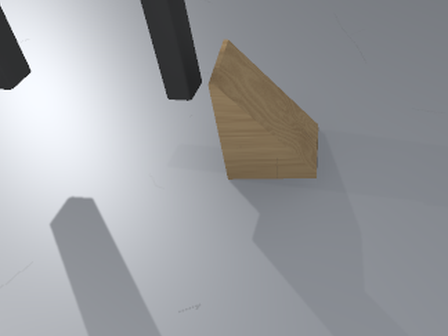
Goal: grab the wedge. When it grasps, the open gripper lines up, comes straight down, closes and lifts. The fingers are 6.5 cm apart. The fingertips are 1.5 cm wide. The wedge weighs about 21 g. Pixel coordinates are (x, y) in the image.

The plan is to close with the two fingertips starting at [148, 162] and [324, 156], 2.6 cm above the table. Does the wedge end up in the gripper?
No.
